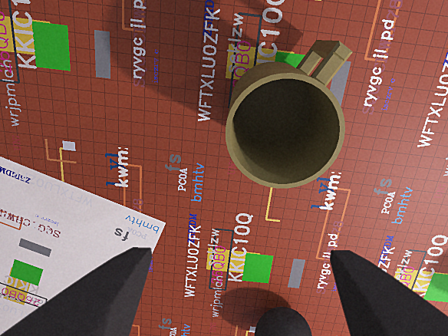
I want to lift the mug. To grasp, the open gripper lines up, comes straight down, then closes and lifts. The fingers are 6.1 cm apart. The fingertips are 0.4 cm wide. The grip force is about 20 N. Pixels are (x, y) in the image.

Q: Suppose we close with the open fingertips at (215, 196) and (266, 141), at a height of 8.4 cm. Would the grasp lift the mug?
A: Yes.
